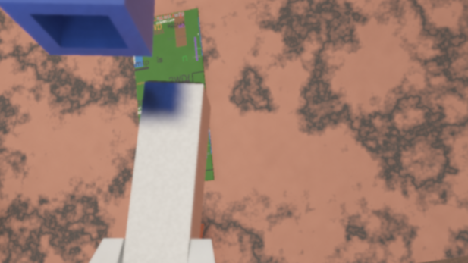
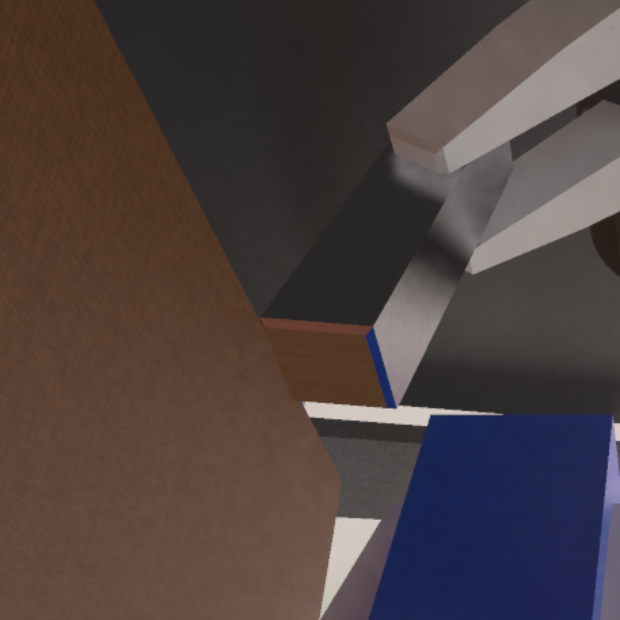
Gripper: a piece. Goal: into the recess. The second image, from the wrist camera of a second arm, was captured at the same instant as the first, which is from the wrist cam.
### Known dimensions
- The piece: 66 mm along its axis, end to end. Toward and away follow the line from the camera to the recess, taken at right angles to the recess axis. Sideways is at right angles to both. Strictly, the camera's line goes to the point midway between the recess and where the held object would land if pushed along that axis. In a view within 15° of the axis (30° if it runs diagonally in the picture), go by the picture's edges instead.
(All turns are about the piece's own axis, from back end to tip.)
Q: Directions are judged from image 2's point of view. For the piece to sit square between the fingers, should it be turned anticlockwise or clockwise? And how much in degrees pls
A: anticlockwise, 1.7°
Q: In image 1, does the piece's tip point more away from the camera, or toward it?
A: away
